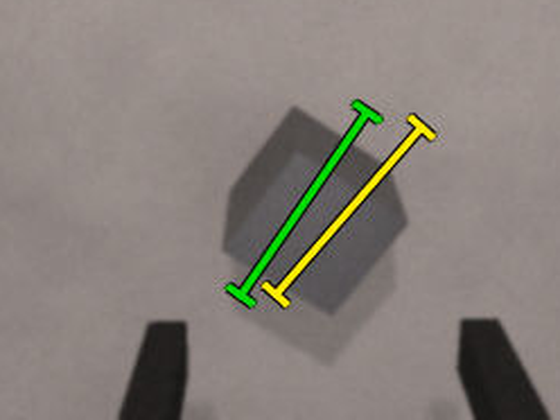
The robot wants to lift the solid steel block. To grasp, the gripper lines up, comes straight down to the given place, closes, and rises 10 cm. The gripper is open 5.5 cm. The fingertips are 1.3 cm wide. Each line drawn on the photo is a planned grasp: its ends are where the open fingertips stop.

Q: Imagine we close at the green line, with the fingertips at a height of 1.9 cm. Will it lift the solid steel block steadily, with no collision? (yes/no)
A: yes
